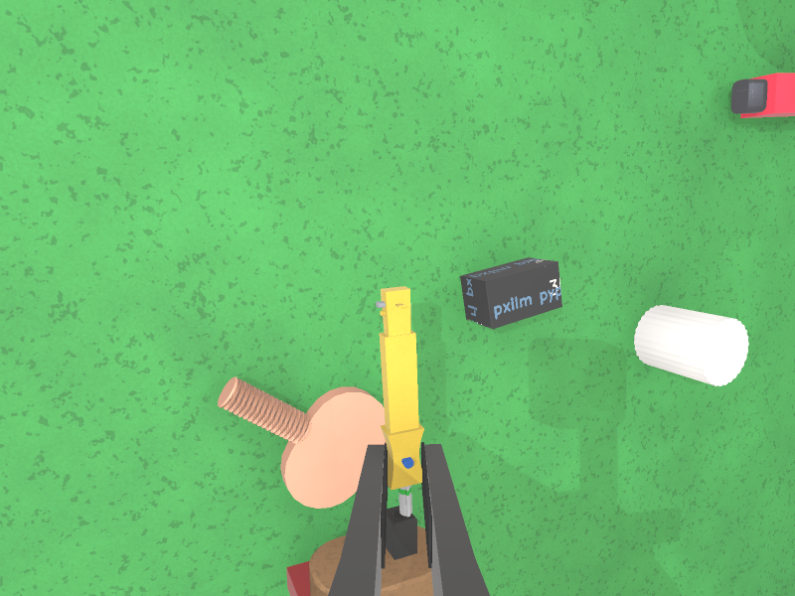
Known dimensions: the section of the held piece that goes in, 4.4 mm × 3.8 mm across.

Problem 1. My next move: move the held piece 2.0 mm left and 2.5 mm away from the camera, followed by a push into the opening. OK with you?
Not yet. Swing the held piece's back end 2° right and 2° away from the camera, pivoting on its leading end. Turn it 5° counterclockwise, as seen from its back end. Then make that move, and guide it straight in.
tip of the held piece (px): [406, 512]
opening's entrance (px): [399, 513]
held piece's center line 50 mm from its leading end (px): [398, 354]
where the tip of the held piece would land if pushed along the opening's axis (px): [406, 518]
